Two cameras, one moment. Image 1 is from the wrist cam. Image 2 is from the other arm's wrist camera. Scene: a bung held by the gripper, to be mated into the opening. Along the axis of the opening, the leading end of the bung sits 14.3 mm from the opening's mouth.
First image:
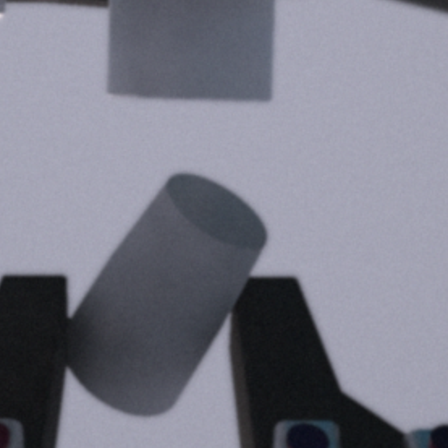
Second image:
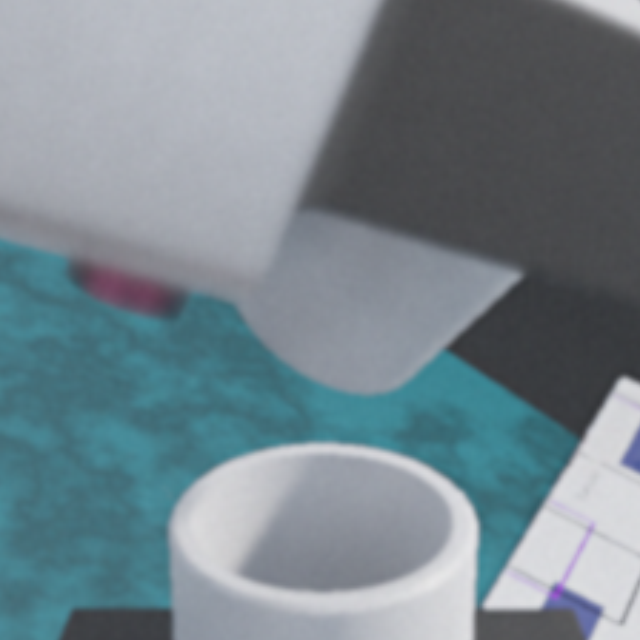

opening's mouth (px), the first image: (188, 100)
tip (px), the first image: (217, 209)
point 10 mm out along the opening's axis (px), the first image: (186, 177)
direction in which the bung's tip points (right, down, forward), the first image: [0.47, -0.82, -0.33]
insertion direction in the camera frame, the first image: [0.03, -1.00, 0.03]
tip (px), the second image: (324, 307)
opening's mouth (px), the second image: (322, 517)
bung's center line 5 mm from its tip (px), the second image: (361, 260)
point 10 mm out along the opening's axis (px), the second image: (322, 392)
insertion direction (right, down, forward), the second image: [0.00, 0.92, 0.38]
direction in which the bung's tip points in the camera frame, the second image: [-0.50, 0.66, 0.56]
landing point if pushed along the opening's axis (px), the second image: (324, 482)
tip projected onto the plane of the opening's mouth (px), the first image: (221, 101)
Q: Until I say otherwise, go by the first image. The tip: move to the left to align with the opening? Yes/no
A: yes
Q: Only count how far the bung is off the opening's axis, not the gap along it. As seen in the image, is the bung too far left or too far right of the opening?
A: Too far right
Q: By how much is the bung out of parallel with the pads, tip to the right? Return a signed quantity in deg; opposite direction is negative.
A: 27
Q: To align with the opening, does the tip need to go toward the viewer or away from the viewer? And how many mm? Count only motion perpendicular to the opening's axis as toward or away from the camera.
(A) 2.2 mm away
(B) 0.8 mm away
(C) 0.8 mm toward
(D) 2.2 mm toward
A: D
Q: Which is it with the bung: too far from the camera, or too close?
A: Too far from the camera, 2.2 mm.
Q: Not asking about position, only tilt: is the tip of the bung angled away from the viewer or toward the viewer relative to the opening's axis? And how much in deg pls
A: toward, 22°
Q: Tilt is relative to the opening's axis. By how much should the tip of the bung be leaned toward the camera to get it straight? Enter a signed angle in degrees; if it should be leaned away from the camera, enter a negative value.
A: -22°
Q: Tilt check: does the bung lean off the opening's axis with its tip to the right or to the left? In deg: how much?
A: right, 27°
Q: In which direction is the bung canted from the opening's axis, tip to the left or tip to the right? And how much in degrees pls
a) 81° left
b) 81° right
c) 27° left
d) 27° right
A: d
